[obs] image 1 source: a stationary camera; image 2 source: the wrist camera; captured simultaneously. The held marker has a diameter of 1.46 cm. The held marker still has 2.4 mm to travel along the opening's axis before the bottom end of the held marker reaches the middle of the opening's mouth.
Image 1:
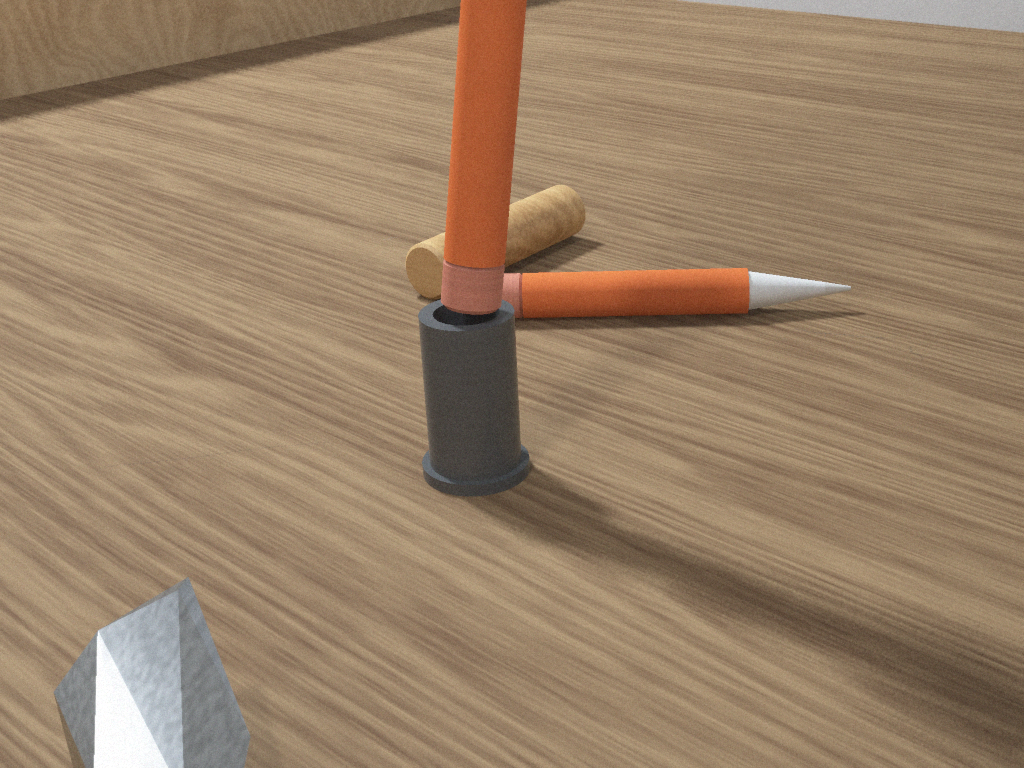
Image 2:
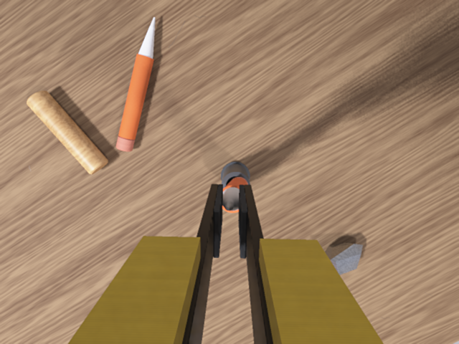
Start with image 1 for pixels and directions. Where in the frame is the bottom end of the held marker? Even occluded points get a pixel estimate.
(470, 306)
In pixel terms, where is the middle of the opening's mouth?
(466, 312)
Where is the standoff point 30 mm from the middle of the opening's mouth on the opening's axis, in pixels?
(458, 193)
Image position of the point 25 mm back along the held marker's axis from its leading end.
(478, 204)
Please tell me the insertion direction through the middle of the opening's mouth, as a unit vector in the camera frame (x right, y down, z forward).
[0.05, 0.91, 0.42]
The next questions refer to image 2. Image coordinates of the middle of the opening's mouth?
(235, 186)
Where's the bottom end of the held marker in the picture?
(239, 185)
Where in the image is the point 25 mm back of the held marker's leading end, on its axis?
(237, 188)
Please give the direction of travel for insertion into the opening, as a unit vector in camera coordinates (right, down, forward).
[0.01, -0.18, 0.98]
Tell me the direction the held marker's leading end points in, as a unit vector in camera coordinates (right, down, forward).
[0.07, -0.04, 1.00]
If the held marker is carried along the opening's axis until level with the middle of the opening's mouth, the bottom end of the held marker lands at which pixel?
(239, 185)
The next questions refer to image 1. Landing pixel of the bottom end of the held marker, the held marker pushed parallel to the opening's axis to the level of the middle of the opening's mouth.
(471, 316)
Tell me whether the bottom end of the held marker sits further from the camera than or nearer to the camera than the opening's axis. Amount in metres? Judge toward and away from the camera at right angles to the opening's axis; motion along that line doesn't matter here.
0.0024 m nearer
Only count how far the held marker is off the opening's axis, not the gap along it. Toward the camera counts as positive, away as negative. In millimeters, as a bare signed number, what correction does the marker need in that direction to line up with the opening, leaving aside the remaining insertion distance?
-2.4
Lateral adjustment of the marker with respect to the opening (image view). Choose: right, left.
Left
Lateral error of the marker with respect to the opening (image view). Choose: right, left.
Right
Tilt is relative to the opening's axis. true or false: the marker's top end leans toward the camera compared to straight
false
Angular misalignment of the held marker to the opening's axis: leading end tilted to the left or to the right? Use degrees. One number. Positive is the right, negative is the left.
-7.6
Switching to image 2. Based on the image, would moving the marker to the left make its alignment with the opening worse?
No
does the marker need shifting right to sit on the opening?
no
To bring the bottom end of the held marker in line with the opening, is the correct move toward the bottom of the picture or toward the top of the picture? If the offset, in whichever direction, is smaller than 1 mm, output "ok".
ok
